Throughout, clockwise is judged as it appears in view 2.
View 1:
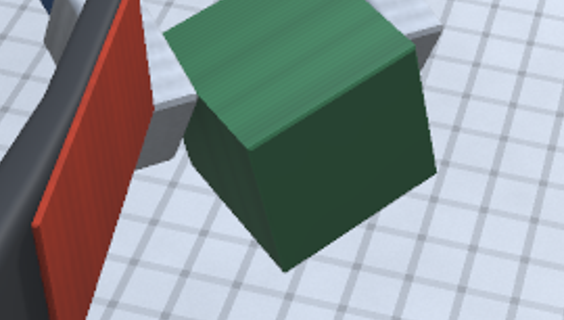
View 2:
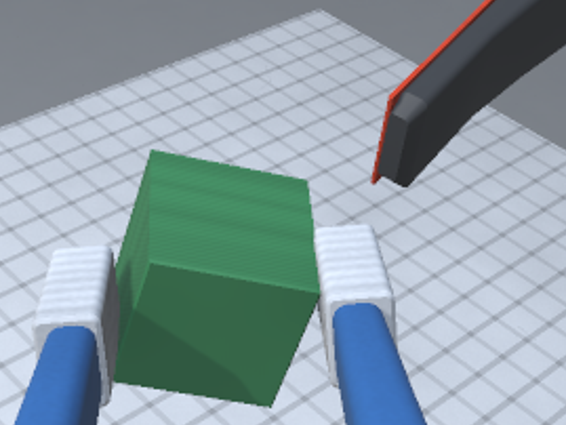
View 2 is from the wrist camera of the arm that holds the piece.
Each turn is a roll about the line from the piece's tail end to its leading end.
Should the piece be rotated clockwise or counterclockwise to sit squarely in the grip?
Counterclockwise

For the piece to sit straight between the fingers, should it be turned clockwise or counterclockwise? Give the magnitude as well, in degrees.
Counterclockwise, 20 degrees
